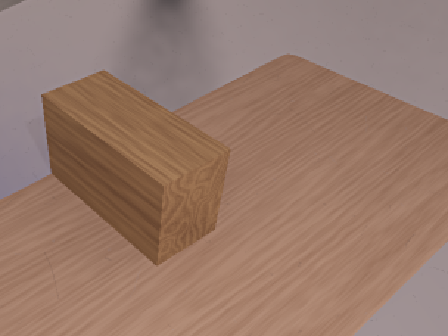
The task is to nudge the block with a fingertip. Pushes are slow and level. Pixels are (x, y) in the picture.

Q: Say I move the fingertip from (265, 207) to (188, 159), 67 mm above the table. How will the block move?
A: It slides along with almost no turn.
